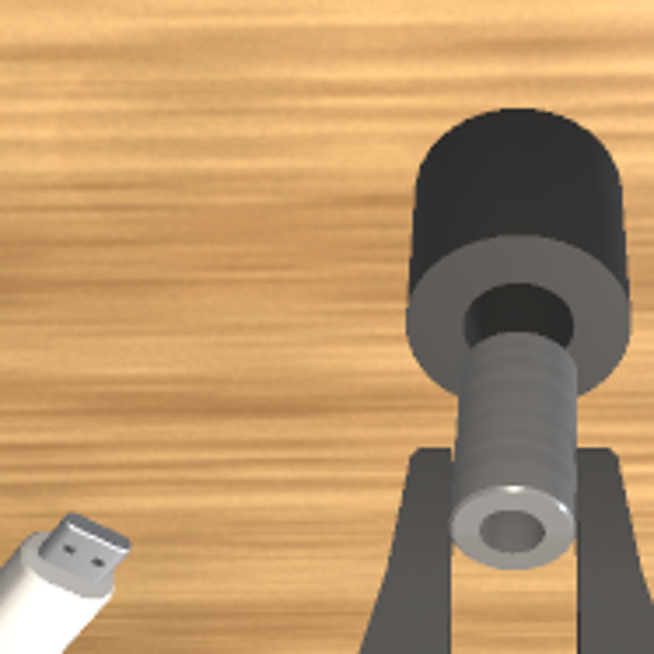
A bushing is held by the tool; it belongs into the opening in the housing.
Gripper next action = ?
Swing the bushing's rear end 2° toward the viewer, pivoting on its tip. Shift the bushing 4 mm away from the viewer. Then push it straight in.
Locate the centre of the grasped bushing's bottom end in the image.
(519, 375)
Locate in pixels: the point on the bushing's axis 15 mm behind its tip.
(512, 511)
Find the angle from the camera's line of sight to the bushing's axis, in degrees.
43°
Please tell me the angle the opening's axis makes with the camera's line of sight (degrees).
39°
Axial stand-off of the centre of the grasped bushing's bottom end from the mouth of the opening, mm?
11 mm
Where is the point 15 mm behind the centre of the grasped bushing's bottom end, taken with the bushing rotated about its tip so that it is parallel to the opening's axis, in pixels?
(519, 505)
